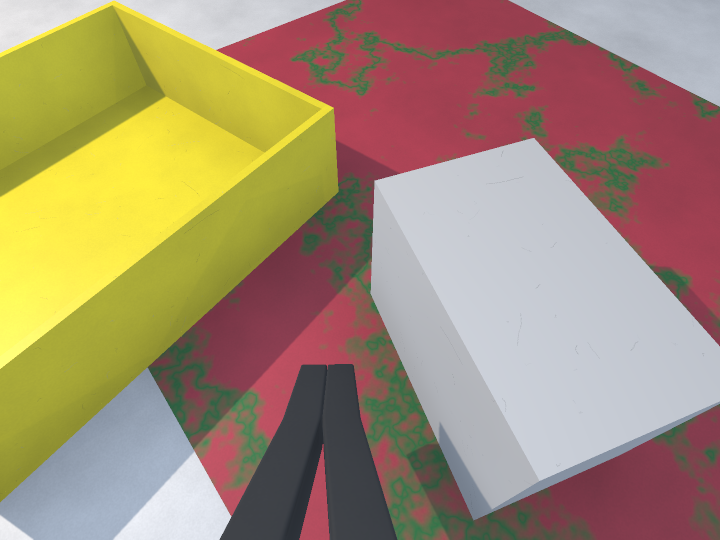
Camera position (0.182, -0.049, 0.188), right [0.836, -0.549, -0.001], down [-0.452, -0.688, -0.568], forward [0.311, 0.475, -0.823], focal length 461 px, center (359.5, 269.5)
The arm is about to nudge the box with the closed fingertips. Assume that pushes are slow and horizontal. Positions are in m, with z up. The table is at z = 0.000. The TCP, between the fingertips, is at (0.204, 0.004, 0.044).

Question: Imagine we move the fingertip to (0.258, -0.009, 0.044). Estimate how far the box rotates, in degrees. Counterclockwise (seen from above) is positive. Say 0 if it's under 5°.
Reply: 0

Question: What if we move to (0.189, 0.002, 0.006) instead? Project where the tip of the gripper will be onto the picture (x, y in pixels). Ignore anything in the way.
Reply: (303, 439)

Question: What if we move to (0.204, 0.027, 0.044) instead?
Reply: (293, 325)

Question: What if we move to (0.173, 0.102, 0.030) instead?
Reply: (152, 245)

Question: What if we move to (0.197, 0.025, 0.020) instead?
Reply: (288, 367)

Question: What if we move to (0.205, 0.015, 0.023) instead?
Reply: (319, 373)

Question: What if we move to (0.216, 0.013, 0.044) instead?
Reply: (346, 338)

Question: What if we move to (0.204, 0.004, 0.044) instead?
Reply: (328, 379)
